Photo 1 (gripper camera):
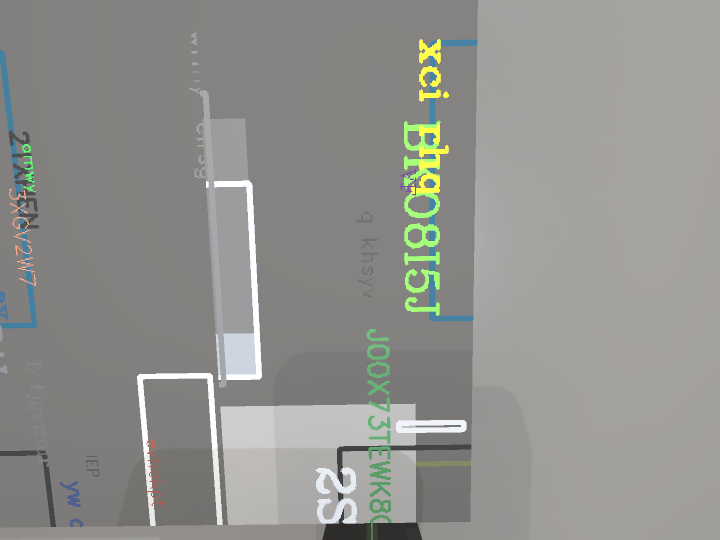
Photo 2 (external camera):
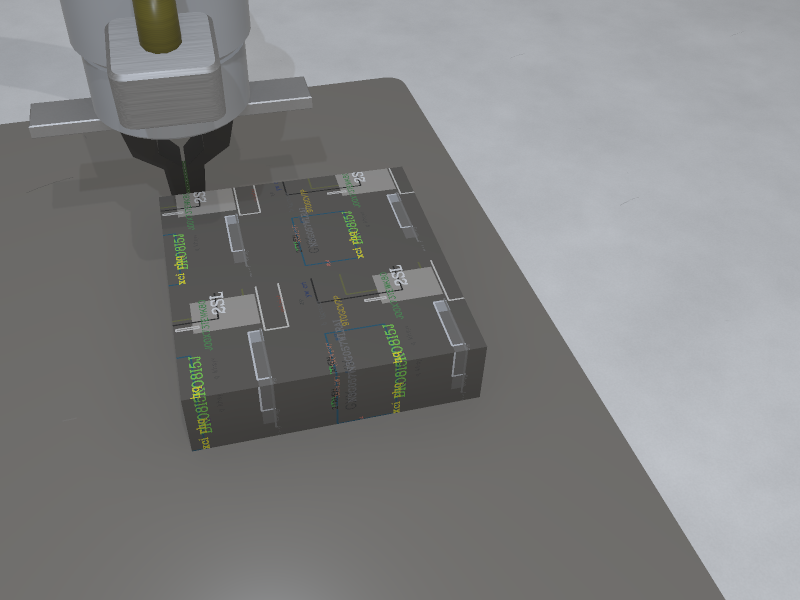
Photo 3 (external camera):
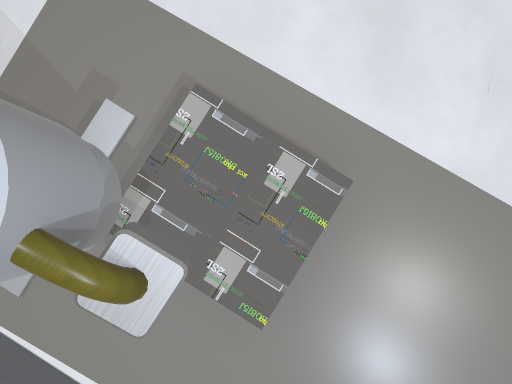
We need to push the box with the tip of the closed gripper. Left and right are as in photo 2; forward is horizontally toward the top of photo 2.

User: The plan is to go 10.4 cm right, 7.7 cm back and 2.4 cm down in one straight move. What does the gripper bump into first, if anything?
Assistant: The box
